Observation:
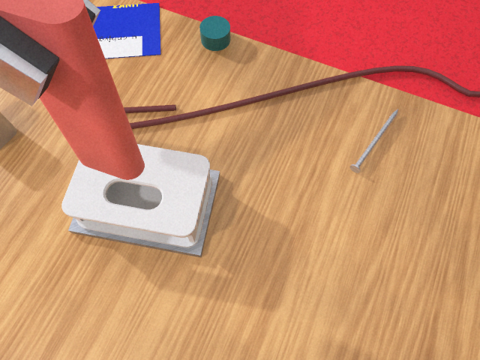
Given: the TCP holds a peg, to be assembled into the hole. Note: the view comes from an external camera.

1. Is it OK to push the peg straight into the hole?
Not yet. Swing the peg's top 5° down in the image, pivoting on its tip. Twist it 10° counterclockwise, as seen from its top. Then guide it straight in.
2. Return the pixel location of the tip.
(111, 160)
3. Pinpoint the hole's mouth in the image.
(133, 194)
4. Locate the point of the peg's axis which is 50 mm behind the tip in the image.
(74, 86)
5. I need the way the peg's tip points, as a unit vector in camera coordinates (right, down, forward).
[-0.02, 0.48, 0.87]
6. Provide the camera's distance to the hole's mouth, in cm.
23.0 cm
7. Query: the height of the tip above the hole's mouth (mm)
42.3 mm
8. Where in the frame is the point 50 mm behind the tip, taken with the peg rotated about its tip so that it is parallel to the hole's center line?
(70, 96)
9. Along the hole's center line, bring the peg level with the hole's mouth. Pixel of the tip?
(133, 194)
